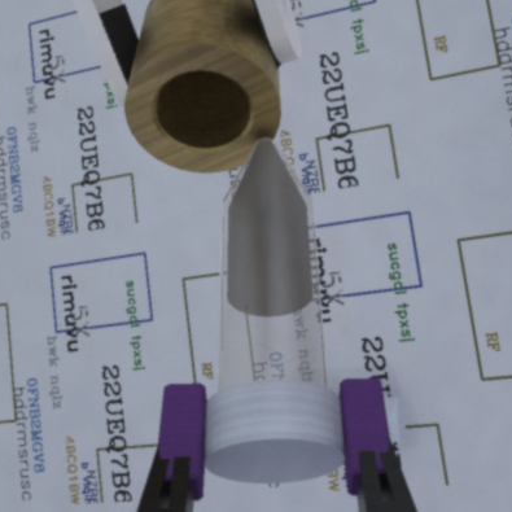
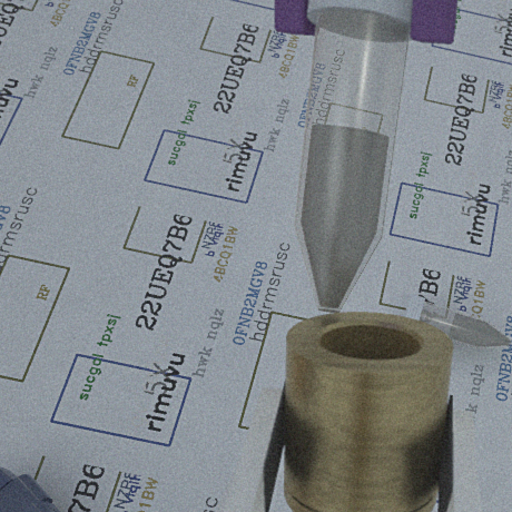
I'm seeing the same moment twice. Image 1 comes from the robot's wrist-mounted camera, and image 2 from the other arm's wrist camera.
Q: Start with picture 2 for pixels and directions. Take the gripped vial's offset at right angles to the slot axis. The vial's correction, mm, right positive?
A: 8 mm
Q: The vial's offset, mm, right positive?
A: -8 mm
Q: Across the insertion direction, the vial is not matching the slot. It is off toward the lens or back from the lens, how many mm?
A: Back from the lens, 12 mm.
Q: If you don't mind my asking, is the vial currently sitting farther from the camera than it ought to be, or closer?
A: farther
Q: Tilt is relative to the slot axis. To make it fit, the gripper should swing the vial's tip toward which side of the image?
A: Right
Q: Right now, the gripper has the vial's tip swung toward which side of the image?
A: Left
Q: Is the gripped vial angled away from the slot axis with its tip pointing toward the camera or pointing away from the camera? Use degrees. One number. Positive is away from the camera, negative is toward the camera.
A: -11
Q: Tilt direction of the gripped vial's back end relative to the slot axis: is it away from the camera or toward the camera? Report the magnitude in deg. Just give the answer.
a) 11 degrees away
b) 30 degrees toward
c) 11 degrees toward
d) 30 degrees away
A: a
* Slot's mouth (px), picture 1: (203, 113)
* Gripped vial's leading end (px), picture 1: (265, 144)
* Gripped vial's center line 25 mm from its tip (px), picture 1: (268, 247)
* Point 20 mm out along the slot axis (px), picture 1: (197, 178)
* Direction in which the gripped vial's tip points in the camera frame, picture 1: [-0.03, -0.78, 0.63]
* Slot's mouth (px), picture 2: (370, 338)
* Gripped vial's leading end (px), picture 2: (328, 310)
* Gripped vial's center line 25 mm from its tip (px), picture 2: (344, 185)
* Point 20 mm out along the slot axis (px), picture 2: (377, 233)
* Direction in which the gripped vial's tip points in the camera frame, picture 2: [-0.14, 0.98, 0.16]
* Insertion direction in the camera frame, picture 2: [-0.08, 0.93, 0.35]
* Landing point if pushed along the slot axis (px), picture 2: (328, 316)
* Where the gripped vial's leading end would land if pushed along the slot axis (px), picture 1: (265, 141)
